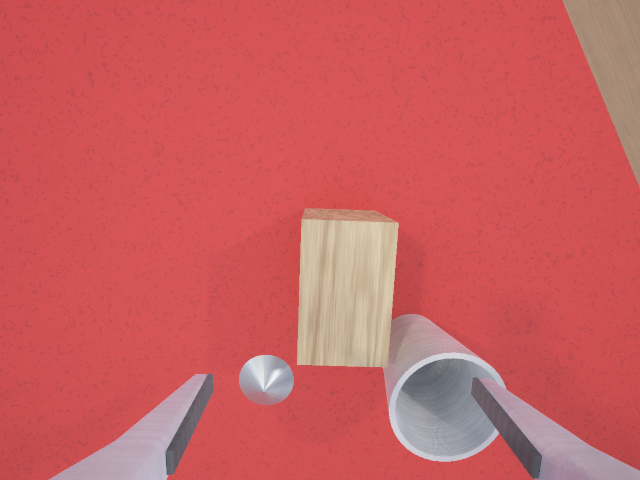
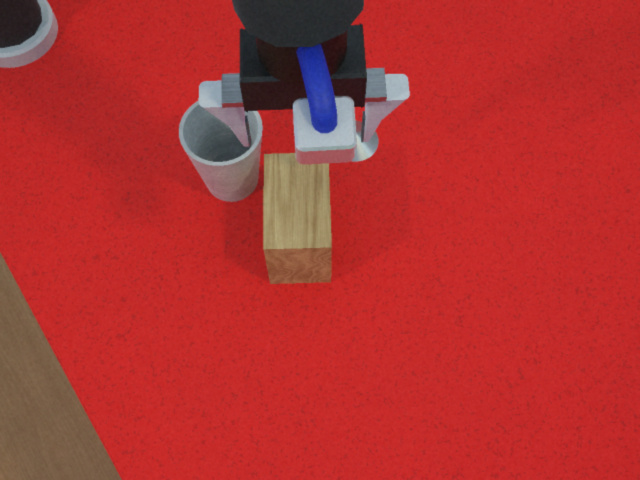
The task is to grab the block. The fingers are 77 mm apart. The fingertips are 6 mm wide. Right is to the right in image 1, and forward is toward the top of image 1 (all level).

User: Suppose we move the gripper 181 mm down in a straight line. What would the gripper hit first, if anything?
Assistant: The block
